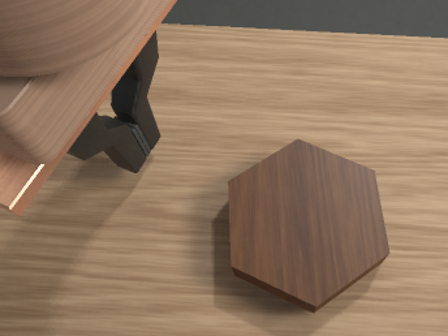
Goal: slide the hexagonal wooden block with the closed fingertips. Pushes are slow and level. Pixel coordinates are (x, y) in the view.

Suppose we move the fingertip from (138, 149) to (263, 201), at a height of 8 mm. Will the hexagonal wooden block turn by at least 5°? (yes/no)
no
